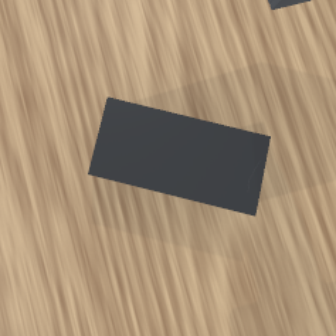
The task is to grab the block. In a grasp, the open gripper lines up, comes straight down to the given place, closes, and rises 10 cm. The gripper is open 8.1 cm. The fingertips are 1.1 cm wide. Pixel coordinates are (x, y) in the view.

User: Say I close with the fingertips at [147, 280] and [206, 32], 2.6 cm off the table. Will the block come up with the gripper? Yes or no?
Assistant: Yes
